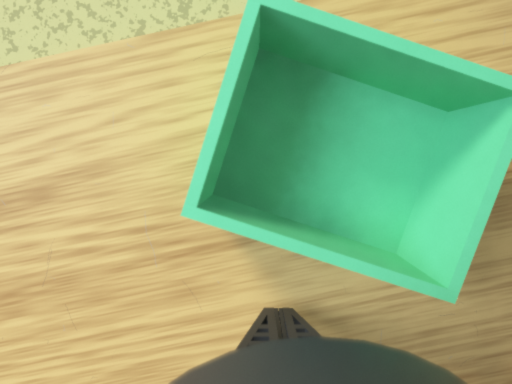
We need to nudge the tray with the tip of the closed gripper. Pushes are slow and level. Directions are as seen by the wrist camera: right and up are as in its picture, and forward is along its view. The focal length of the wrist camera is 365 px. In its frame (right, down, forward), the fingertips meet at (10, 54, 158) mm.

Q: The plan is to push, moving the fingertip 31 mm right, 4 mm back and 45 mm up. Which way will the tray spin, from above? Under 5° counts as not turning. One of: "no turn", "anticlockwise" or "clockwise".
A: anticlockwise

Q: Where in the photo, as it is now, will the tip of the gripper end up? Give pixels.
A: (351, 212)

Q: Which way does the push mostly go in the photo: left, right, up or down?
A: up

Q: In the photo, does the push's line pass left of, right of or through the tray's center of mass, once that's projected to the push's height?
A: Right of it

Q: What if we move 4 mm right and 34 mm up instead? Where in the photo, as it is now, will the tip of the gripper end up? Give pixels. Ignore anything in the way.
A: (286, 237)

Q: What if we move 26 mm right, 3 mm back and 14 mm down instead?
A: (338, 350)
